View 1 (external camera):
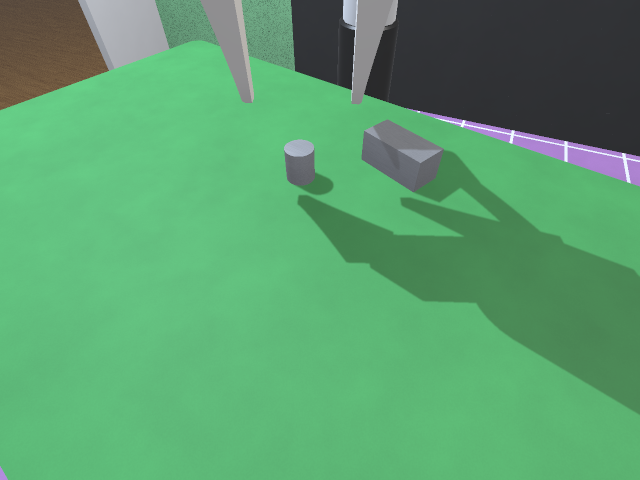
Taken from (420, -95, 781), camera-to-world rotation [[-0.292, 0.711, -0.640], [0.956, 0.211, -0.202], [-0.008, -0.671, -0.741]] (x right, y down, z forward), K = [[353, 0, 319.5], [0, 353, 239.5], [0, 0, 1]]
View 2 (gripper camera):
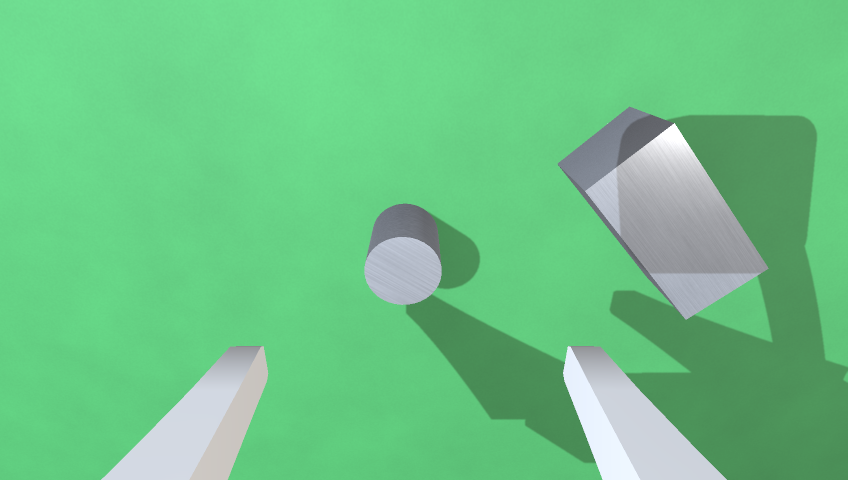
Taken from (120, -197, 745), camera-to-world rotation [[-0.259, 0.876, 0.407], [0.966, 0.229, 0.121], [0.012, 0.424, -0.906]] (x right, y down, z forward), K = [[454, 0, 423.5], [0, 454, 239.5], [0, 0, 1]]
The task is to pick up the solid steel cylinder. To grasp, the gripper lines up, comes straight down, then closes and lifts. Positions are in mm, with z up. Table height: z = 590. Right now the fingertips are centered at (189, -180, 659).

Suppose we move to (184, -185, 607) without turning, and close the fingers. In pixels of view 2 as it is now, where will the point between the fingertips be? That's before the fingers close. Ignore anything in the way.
(405, 241)

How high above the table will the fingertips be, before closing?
17 mm

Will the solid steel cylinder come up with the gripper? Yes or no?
Yes

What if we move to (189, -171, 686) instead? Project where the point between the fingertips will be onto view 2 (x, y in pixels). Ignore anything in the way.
(458, 466)

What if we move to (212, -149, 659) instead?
(507, 449)

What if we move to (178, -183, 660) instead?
(417, 318)

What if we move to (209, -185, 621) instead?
(387, 324)
